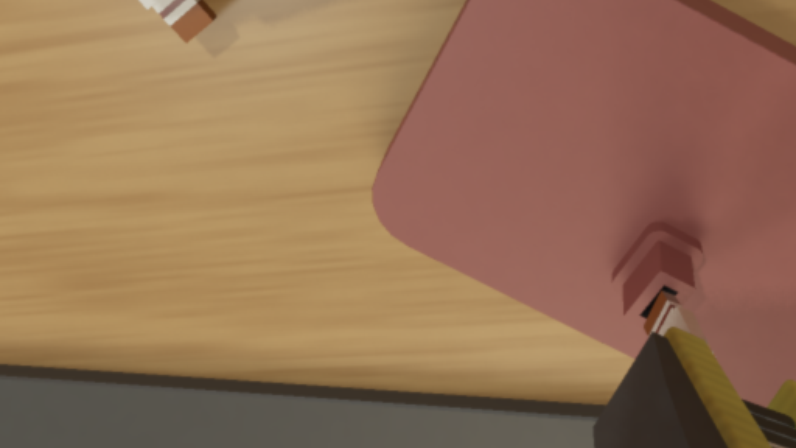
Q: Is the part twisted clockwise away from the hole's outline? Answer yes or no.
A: No
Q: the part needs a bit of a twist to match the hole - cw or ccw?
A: cw
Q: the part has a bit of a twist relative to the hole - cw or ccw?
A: ccw
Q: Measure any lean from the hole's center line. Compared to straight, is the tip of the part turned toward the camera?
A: No
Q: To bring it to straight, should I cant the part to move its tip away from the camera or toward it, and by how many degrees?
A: Tip toward the camera, 11°
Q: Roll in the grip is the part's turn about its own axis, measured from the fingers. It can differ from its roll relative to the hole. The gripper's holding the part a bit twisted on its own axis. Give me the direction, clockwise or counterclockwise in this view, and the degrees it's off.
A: Counterclockwise, 4°
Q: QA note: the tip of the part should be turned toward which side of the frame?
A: Right
